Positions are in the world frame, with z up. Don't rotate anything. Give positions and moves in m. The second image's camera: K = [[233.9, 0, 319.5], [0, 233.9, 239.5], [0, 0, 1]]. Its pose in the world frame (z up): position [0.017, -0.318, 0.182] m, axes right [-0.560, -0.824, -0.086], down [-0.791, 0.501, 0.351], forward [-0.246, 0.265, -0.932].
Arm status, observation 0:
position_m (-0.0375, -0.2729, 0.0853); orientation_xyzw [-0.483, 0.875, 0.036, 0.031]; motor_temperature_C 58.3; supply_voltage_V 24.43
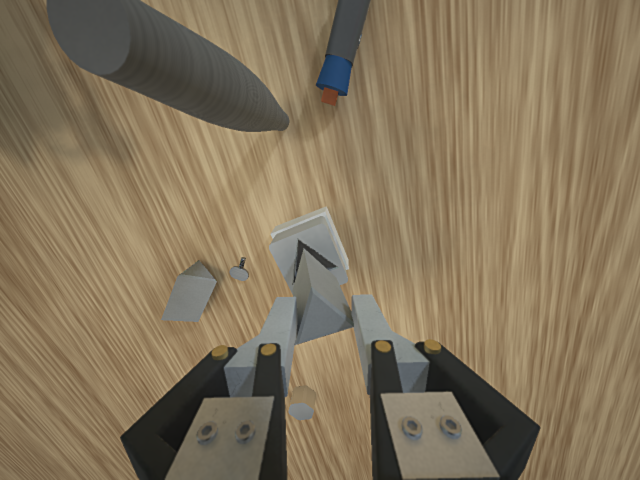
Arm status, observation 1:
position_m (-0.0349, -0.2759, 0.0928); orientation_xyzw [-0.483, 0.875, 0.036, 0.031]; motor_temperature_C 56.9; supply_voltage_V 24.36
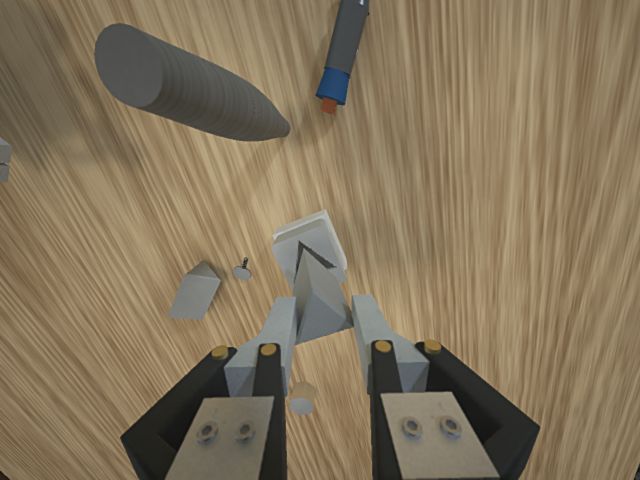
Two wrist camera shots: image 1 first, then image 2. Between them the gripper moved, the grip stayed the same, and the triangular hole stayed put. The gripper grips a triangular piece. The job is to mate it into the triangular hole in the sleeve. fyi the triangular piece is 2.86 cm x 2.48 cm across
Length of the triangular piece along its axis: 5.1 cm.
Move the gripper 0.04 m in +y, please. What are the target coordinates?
(-0.0349, -0.2359, 0.0928)
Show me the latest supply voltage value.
24.36 V
